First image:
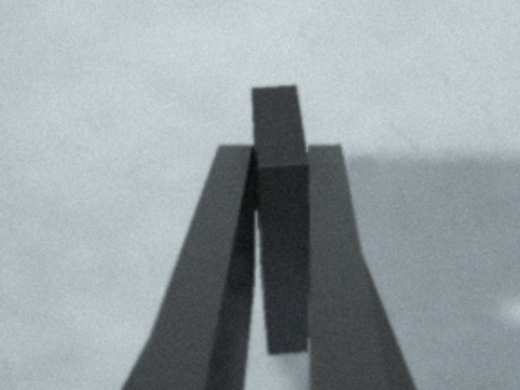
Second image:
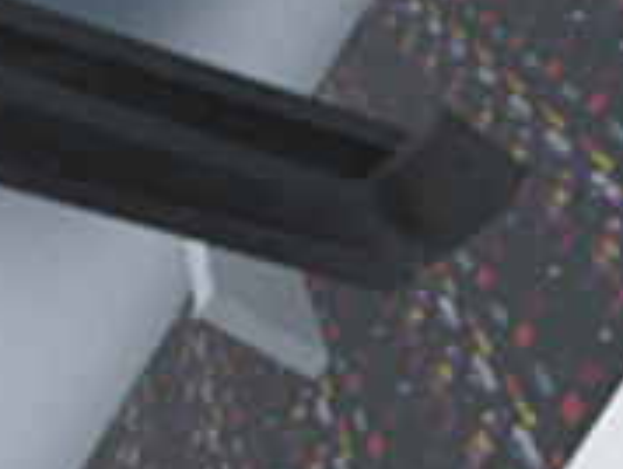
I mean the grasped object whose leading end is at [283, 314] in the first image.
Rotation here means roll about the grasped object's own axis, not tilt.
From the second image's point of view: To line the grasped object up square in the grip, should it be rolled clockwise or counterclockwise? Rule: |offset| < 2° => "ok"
Counterclockwise
